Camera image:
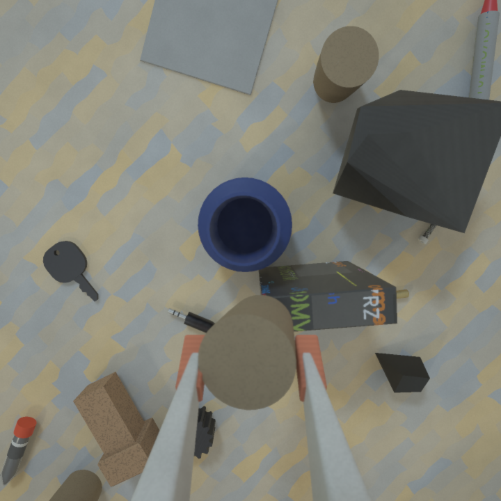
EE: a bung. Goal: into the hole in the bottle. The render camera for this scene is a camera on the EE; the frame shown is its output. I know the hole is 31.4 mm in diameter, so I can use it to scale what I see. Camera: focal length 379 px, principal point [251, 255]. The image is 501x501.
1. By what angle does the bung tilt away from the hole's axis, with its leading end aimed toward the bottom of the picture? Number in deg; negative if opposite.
1

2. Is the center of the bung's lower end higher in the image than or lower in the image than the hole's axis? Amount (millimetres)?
lower, 40.8 mm

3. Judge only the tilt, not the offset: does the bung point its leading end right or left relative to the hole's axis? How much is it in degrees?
right, 8 degrees

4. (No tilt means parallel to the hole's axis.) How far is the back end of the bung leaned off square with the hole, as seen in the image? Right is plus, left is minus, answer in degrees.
-8°
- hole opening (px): [243, 229]
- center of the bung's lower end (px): [260, 326]
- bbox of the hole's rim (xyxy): [209, 195, 277, 263]
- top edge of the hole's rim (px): [243, 195]
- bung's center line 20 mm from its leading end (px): [254, 342]
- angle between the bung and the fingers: 31 degrees
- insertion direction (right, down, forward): [0.00, -0.12, 0.99]
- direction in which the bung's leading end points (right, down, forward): [0.14, -0.11, 0.98]
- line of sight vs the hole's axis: 3 degrees

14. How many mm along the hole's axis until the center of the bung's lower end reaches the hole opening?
Unclear when looking along the axis: probably 14 to 32 mm. A look from the side would help.
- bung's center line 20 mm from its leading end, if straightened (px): [261, 342]
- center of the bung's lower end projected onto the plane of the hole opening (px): [259, 315]
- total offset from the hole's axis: 41.5 mm
